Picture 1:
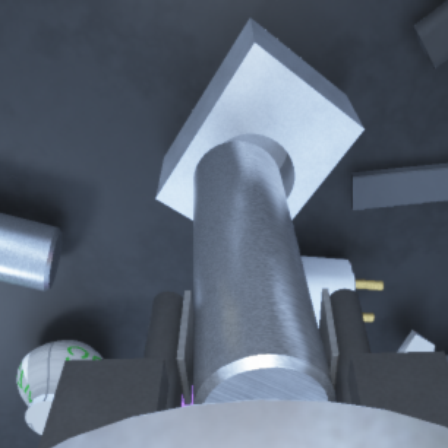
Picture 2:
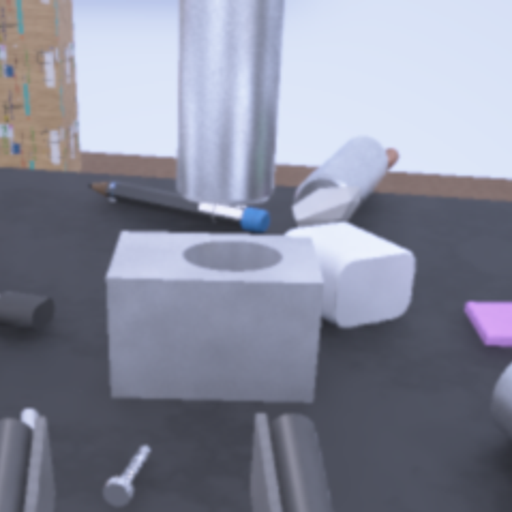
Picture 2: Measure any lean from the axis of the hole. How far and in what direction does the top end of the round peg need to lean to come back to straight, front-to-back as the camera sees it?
2.9° toward the camera
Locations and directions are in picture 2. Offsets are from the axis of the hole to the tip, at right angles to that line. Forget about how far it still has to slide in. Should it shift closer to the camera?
No
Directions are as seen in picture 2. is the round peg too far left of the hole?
yes
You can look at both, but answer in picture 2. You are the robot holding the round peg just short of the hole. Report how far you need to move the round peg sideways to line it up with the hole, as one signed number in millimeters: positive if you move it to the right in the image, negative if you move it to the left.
+2.8 mm
